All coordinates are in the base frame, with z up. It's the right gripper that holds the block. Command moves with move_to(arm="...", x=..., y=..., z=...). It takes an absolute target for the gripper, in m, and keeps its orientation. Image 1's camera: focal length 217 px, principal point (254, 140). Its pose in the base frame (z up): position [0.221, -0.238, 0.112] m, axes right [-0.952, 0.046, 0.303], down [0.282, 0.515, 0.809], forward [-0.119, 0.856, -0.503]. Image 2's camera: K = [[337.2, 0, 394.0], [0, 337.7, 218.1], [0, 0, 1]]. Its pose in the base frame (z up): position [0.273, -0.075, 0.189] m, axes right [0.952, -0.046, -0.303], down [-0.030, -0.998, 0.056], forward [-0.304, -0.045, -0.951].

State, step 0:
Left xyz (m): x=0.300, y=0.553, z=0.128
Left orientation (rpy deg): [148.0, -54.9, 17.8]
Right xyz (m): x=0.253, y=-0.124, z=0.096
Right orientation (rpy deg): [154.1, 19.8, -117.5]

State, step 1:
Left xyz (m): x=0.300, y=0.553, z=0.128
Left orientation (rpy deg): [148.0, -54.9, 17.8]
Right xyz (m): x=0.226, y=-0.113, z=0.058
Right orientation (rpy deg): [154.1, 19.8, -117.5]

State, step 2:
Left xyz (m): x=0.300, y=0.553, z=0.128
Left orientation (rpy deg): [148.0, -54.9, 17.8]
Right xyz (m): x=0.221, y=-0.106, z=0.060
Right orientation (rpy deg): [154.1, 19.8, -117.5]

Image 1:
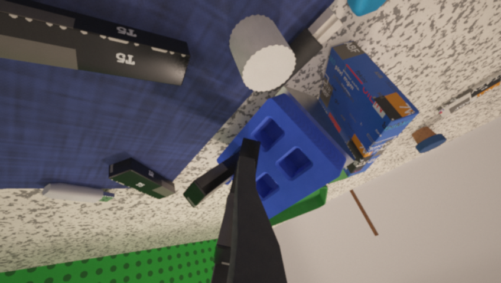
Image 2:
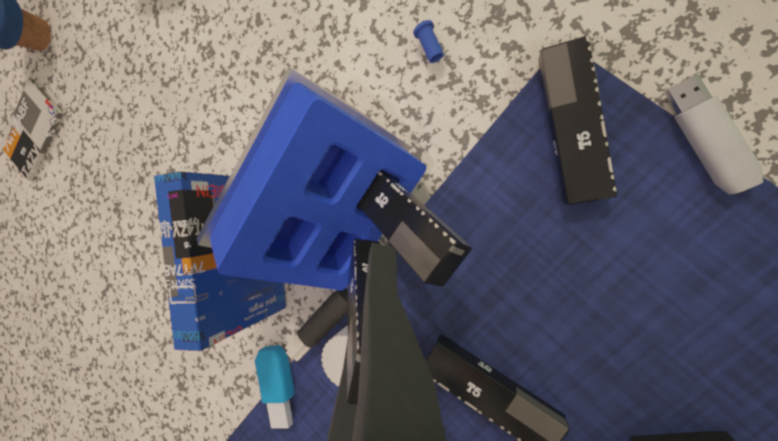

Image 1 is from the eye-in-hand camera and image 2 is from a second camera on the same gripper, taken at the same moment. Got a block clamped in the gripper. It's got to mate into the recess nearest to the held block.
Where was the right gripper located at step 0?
x=0.253, y=-0.124, z=0.096
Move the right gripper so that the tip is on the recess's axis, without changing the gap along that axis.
move_to(arm="right", x=0.215, y=-0.113, z=0.060)
